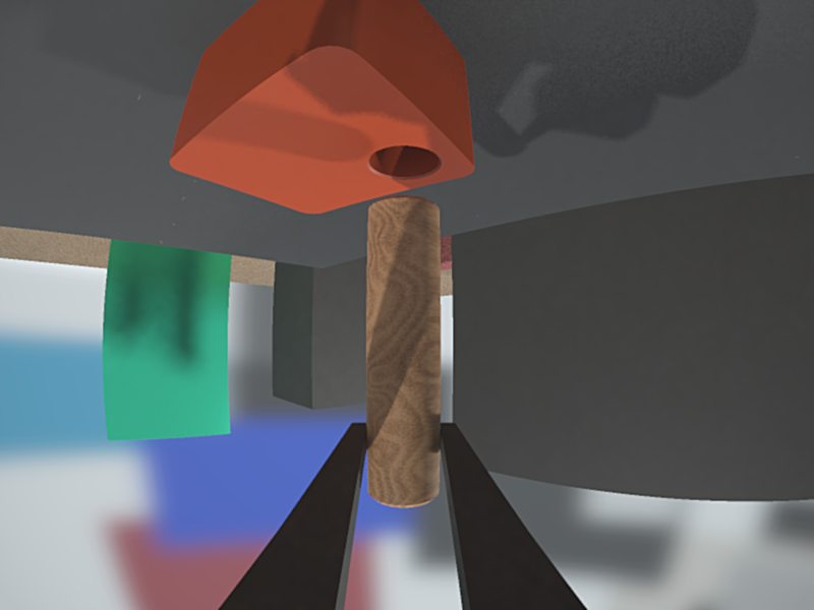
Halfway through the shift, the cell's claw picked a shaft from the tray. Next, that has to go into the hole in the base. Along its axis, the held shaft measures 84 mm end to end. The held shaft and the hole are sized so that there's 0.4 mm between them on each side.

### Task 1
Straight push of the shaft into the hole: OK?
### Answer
Yes. It's lined up and straight, so push it straight in.
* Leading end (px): [403, 206]
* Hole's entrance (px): [404, 164]
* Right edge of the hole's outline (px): [439, 164]
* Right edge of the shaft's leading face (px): [434, 206]
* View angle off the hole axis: 62°
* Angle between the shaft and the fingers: 71°
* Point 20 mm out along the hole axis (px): [403, 225]
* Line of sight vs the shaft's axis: 69°
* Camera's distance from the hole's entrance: 11.3 cm
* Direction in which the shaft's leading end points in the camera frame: [0.00, -1.00, 0.09]
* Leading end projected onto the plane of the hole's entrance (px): [404, 164]
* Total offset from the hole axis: 0.2 mm
